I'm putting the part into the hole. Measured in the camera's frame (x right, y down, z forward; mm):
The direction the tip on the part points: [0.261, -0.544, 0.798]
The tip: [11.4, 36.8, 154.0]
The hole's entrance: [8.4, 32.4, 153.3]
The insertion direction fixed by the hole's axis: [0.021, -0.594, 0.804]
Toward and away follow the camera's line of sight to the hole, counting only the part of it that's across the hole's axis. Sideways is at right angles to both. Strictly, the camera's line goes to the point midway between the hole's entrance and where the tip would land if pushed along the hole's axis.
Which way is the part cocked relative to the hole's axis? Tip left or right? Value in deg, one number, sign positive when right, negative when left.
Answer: 13.8
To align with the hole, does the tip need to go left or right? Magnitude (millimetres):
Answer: Left, 3 mm
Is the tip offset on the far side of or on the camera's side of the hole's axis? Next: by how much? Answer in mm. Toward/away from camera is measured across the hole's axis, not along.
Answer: Far side, 4 mm
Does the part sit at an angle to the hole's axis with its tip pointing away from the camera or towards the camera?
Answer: Away
